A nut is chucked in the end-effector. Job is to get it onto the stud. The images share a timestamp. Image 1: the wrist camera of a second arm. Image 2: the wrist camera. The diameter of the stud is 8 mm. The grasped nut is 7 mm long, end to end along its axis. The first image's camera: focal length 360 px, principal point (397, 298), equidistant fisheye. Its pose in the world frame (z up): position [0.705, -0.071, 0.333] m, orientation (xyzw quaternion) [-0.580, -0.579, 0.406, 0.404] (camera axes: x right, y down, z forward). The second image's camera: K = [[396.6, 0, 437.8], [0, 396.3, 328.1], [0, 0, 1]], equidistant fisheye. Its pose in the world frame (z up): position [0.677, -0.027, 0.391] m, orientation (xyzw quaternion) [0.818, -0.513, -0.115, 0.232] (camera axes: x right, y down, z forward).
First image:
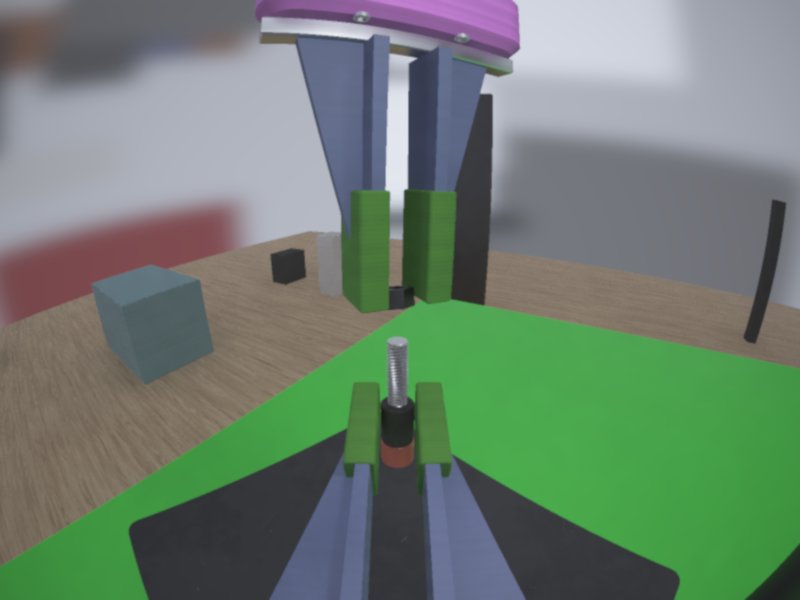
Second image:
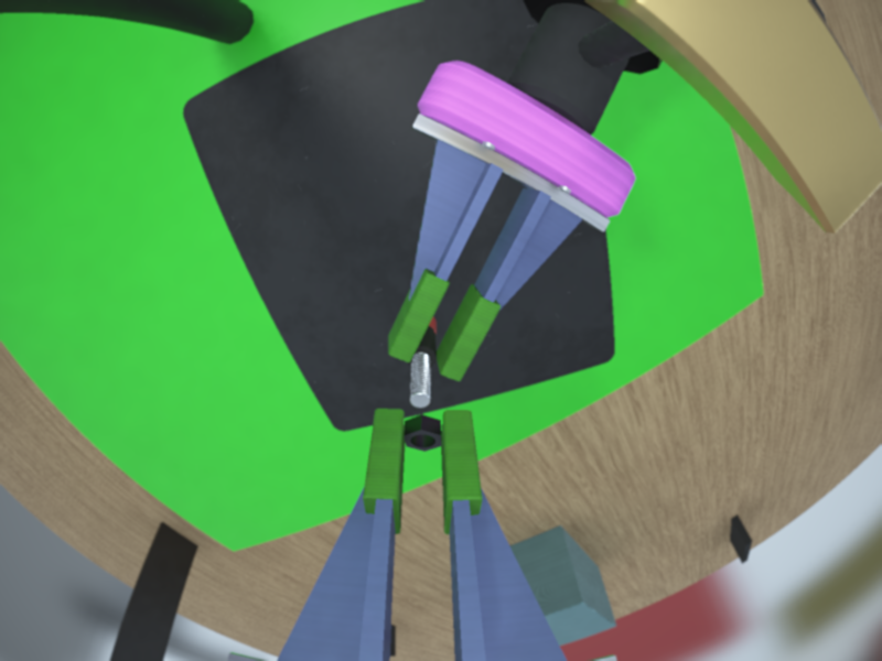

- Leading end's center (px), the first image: (393, 306)
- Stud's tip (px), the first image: (397, 340)
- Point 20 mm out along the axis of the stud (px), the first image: (397, 287)
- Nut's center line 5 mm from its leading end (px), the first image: (393, 292)
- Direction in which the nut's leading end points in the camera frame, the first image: [0.04, 0.99, 0.14]
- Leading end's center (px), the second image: (423, 425)
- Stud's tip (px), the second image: (420, 400)
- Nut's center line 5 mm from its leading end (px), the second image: (423, 437)
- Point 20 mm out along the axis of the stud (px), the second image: (419, 439)
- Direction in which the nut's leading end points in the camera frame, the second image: [0.01, -0.67, 0.75]
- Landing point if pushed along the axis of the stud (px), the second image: (423, 400)
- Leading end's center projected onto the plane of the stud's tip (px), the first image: (394, 341)

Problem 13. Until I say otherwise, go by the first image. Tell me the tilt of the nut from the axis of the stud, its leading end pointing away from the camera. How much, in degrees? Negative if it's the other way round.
-9

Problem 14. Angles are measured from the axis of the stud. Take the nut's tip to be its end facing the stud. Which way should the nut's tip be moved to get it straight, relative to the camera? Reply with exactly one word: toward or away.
away
